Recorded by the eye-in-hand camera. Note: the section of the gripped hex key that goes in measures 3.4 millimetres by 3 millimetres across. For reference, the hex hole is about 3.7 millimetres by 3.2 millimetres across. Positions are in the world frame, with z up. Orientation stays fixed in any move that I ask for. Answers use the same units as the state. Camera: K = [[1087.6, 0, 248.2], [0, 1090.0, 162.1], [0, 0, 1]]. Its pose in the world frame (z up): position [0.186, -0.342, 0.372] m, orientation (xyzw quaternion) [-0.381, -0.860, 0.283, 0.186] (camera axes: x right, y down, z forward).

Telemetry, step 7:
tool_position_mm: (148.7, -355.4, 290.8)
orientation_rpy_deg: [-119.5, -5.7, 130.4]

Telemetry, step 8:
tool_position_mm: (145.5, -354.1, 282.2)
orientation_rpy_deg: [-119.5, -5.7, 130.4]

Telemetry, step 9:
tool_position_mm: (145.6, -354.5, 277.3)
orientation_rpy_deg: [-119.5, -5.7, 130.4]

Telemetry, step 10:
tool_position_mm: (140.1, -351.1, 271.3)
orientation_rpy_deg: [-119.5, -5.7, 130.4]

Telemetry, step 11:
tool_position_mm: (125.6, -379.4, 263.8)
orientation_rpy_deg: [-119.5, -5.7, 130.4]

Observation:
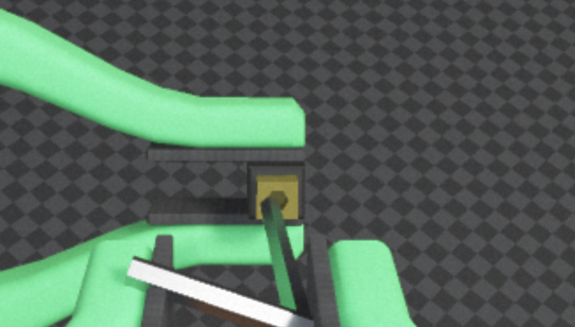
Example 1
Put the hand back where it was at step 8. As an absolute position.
(145.5, -354.1, 282.2)
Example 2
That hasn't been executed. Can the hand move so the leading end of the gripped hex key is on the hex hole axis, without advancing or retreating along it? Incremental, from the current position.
(-0.6, 1.4, -0.4)
